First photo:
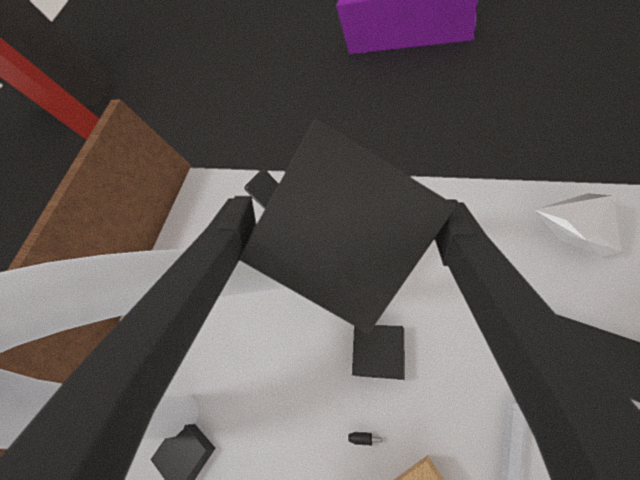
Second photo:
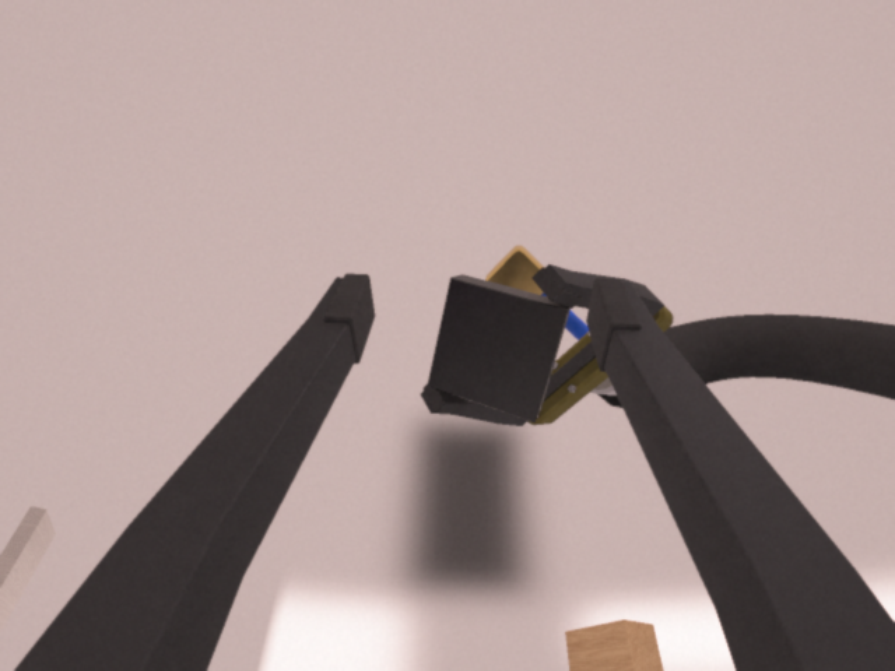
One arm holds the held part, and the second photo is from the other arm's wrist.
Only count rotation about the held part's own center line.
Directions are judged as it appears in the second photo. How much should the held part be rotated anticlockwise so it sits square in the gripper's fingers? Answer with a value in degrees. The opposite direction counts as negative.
-30
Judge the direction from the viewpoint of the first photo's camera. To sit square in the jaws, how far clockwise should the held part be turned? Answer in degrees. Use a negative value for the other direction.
-30
